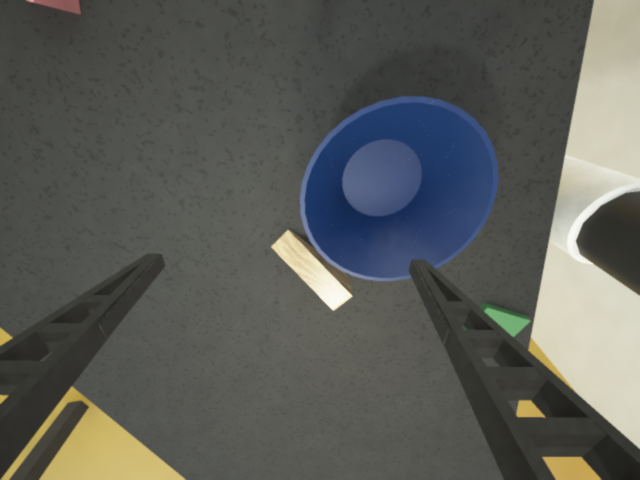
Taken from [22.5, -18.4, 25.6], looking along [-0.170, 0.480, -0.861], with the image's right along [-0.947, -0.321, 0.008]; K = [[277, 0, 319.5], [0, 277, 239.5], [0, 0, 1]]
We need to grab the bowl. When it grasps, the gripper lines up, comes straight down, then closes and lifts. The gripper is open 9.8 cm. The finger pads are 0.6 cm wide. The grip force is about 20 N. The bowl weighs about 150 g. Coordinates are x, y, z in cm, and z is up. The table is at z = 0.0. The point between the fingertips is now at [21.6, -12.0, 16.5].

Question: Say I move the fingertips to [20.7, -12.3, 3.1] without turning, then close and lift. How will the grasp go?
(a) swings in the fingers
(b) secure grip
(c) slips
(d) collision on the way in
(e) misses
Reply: a
